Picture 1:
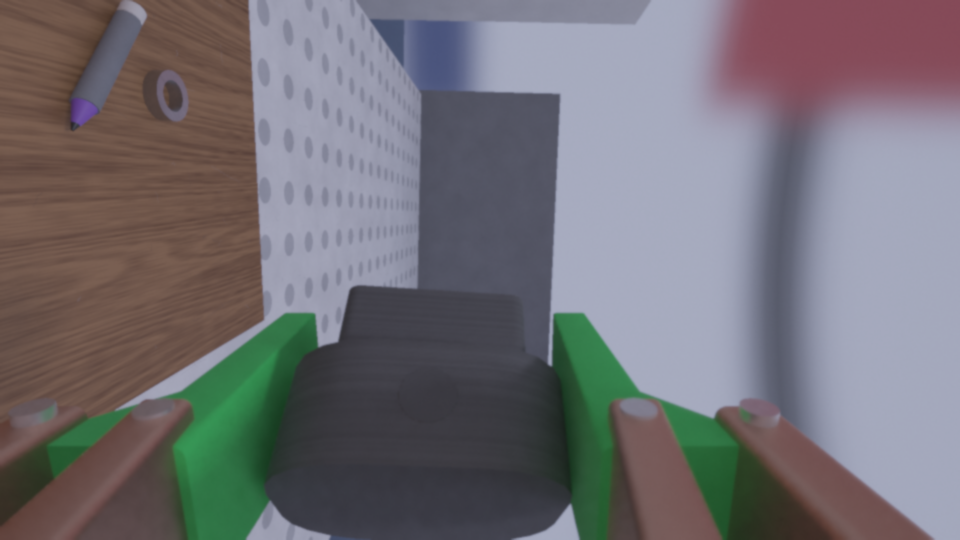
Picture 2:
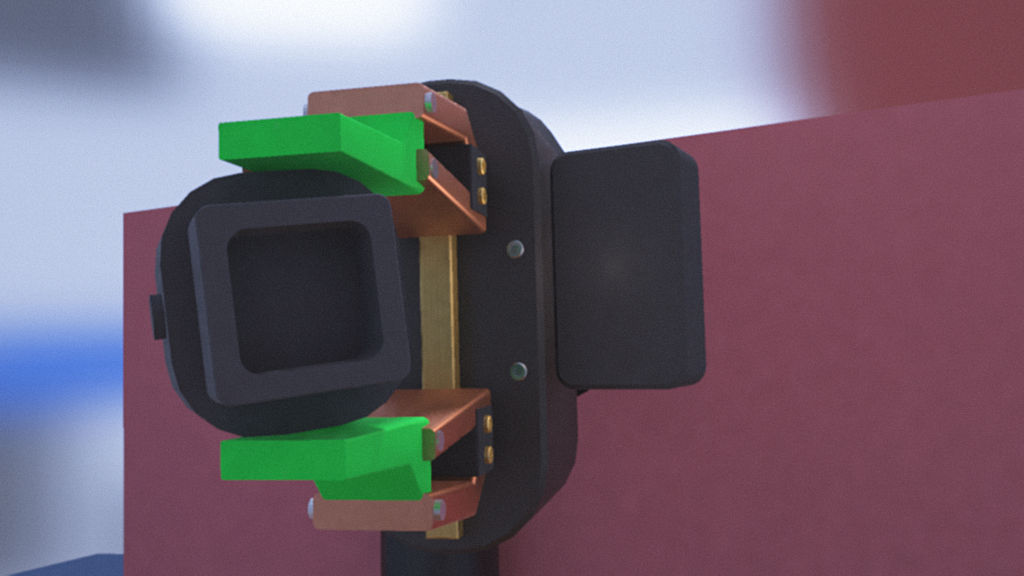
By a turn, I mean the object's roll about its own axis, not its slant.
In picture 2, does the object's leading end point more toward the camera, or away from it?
toward

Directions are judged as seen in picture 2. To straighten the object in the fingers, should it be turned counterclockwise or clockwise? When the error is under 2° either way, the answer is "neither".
clockwise

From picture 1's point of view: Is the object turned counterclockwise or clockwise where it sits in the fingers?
clockwise

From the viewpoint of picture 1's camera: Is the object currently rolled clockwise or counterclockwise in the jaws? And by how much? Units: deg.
clockwise, 6°
